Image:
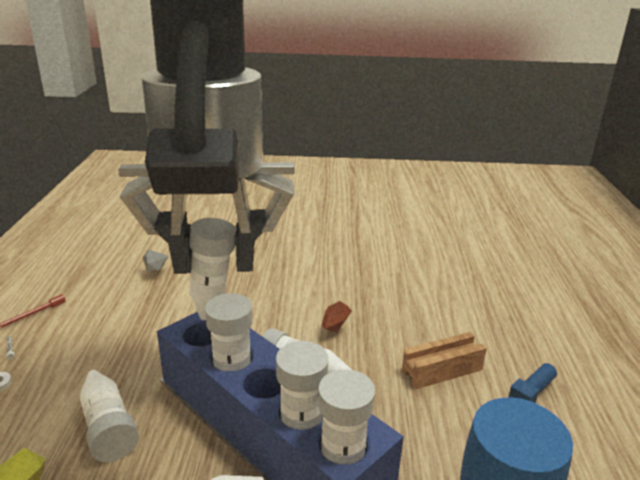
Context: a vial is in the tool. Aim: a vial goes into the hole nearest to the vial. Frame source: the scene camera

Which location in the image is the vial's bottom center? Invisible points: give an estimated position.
[204, 317]
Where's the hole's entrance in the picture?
[202, 332]
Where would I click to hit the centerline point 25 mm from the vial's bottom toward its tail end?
[207, 290]
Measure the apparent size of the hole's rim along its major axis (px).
40
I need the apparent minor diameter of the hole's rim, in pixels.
24
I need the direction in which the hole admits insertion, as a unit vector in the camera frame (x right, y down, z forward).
[-0.03, 0.88, 0.47]
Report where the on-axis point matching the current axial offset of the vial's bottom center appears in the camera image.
[201, 321]
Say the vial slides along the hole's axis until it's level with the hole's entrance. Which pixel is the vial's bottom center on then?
[205, 328]
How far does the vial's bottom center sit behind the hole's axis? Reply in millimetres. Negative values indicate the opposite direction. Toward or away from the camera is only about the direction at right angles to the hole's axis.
4.4
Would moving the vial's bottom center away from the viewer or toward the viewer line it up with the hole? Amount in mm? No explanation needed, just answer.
4.4 mm toward
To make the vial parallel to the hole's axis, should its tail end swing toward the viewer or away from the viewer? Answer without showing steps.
away
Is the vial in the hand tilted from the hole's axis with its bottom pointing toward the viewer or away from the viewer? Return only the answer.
away
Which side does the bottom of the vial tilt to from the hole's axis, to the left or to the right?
left
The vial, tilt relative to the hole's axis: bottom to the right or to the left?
left
